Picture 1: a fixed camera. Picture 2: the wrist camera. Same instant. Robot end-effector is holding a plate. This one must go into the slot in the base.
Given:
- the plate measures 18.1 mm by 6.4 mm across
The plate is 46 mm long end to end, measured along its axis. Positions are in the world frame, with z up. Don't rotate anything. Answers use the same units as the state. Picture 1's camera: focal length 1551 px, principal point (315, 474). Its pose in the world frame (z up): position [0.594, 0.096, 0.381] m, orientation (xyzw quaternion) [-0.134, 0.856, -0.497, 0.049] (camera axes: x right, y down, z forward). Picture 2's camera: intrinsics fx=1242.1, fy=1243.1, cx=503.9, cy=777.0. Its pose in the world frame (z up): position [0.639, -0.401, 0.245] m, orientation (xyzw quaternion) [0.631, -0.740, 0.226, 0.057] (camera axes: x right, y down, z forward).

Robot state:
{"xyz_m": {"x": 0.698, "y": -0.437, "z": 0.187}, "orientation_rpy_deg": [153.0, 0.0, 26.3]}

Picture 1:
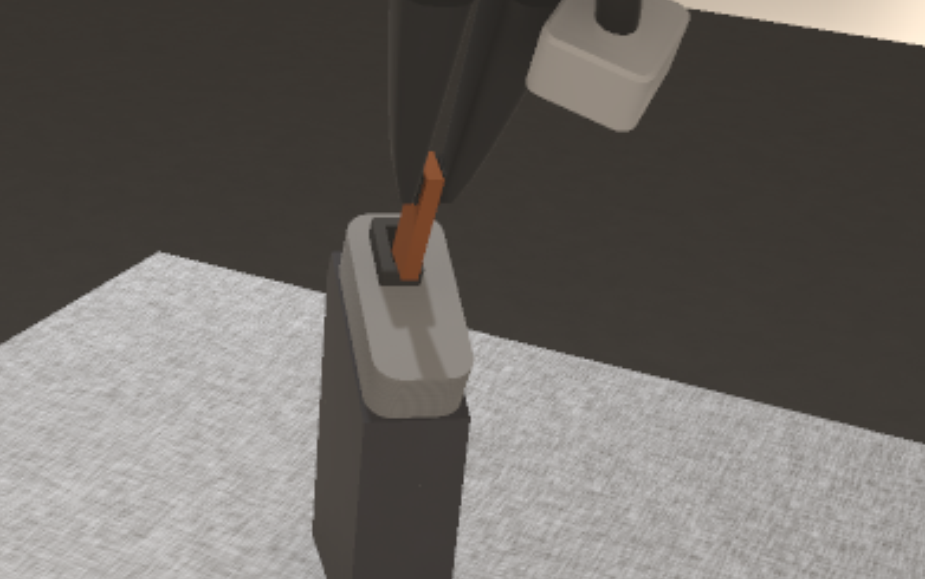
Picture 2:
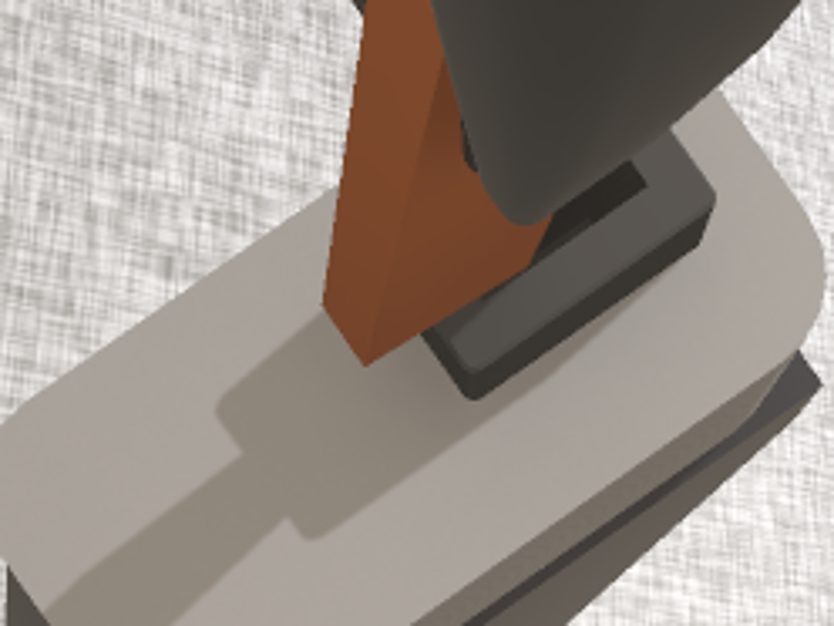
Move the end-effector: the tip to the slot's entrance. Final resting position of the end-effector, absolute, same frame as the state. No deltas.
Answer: {"x": 0.704, "y": -0.448, "z": 0.191}
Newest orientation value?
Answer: [153.0, 0.0, 26.3]
